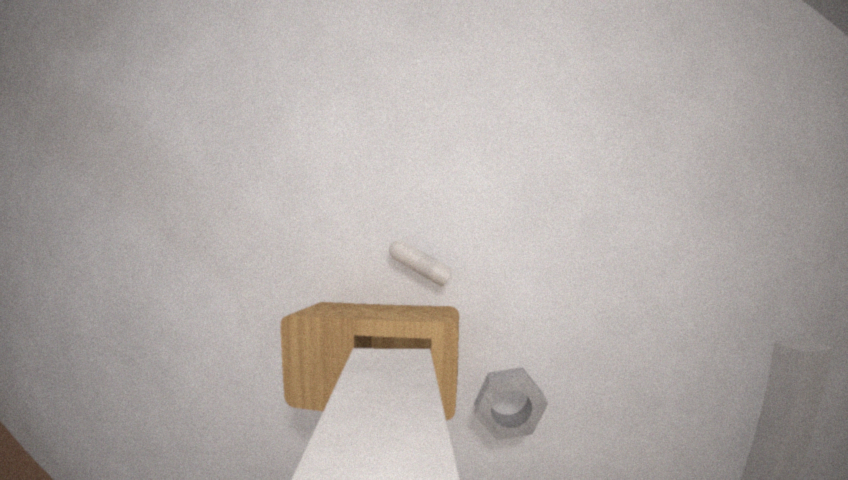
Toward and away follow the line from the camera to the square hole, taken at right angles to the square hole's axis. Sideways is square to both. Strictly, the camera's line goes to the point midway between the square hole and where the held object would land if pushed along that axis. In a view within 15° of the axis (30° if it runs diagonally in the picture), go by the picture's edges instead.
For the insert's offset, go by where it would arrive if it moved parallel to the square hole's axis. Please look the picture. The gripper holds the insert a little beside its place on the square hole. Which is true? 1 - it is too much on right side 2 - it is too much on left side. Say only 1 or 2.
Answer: 1

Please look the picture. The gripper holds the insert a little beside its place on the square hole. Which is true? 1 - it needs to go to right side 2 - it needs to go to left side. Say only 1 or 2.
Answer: 2

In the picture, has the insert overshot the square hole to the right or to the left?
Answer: It has overshot to the right.

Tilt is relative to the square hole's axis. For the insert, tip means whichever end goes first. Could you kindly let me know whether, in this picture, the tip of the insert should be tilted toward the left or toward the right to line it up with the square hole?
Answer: The tip should be tilted toward the right.

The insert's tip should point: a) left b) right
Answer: b
